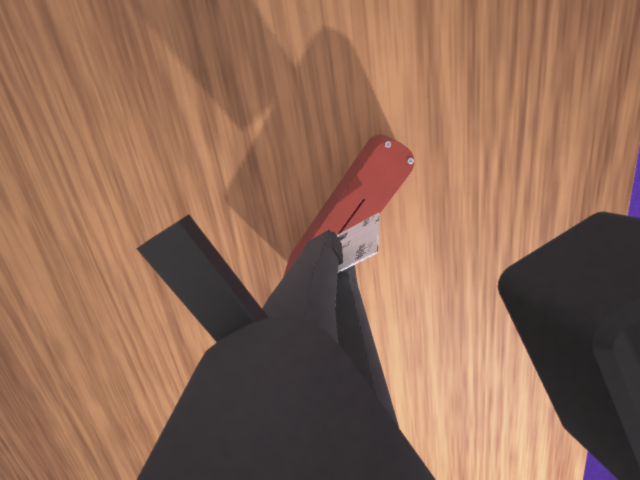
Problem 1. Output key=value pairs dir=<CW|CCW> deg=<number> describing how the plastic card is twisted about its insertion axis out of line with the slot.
dir=CW deg=25
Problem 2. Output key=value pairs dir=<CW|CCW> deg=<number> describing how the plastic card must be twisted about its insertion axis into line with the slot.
dir=CCW deg=25
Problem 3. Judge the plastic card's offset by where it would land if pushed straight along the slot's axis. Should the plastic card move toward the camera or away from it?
away
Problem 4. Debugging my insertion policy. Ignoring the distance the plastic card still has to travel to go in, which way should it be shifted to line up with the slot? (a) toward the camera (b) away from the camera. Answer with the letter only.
b
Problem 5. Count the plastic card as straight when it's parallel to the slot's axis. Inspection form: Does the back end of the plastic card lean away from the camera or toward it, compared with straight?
The back end leans 5° toward the camera.
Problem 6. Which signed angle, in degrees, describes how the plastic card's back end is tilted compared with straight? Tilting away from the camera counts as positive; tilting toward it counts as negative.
-5°
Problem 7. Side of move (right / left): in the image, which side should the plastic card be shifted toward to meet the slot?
Left
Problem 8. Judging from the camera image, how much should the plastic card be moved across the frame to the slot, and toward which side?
2 mm toward the left
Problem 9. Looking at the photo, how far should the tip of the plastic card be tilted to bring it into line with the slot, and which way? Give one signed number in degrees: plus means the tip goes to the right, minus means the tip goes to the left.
-7°
